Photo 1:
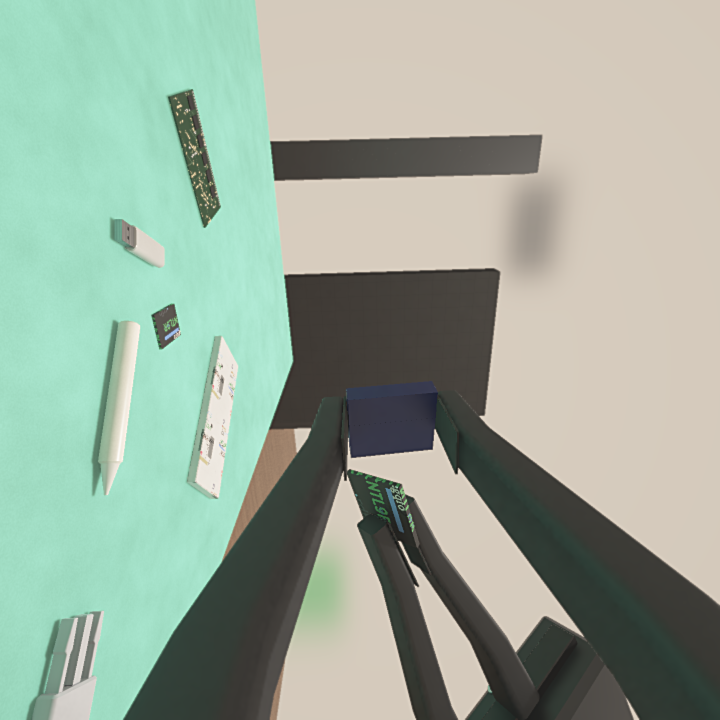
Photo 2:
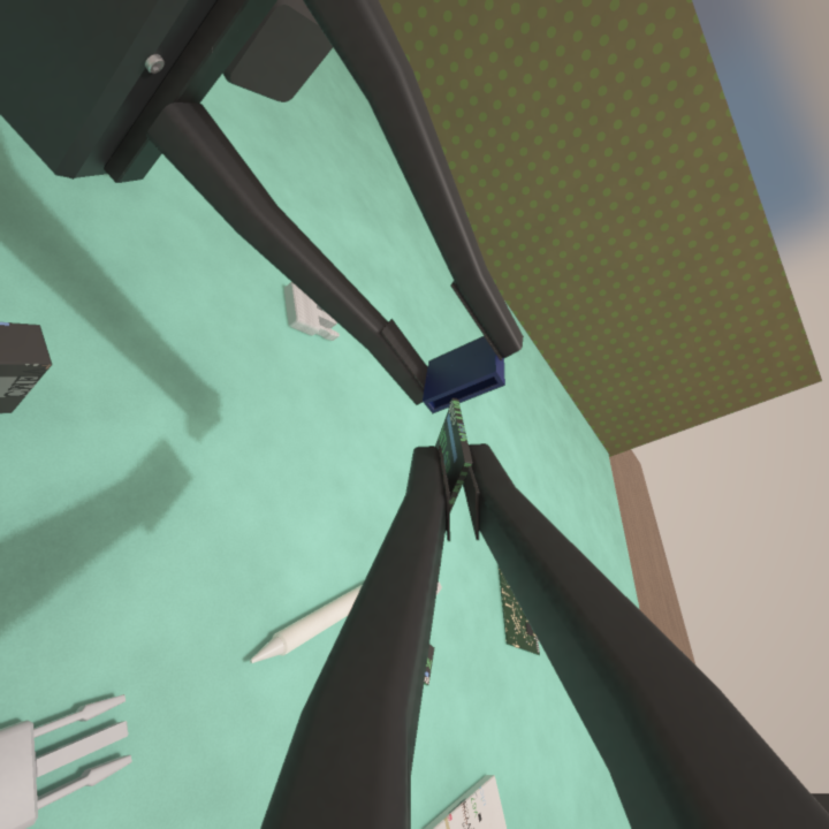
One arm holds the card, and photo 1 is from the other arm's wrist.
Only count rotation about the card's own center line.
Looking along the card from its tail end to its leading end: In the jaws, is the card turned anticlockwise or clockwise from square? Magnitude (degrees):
clockwise, 18°
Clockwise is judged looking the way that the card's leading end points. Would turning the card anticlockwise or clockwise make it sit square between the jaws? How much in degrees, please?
anticlockwise, 18°
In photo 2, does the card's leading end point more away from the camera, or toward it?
away
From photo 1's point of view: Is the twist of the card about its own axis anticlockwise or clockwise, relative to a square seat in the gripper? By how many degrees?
anticlockwise, 18°
